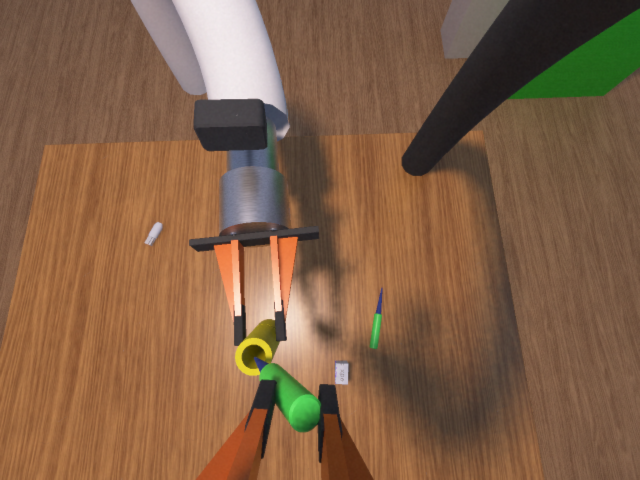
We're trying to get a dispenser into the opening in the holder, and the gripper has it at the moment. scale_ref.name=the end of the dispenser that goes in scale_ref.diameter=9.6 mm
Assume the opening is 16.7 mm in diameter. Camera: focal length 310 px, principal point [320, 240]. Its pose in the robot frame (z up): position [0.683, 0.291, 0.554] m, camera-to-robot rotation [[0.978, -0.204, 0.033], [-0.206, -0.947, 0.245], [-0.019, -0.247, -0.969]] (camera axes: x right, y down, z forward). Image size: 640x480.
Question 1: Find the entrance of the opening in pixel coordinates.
[253, 356]

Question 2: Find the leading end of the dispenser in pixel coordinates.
[255, 358]

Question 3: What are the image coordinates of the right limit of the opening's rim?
[265, 356]

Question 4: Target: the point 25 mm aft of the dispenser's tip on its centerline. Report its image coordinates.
[263, 366]

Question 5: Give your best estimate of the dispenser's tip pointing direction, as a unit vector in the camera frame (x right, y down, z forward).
[-0.38, 0.14, 0.91]

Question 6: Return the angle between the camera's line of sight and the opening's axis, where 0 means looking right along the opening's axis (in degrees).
19.3

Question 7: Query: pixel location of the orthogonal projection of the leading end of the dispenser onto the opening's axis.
[252, 358]

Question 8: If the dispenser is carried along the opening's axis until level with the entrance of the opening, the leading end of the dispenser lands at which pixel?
[256, 356]

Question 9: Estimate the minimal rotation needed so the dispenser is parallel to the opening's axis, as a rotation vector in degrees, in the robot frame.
[0, -21, -4]

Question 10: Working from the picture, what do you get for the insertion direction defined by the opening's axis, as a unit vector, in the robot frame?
[0.00, 0.18, -0.98]

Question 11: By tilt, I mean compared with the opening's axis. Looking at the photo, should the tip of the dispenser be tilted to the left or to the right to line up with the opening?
To the right.

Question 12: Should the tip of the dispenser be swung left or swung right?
It should be swung right.

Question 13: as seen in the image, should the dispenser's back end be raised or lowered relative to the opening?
it should be lowered.

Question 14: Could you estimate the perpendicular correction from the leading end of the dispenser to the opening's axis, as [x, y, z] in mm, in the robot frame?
[-1.9, 0.5, 0.1]
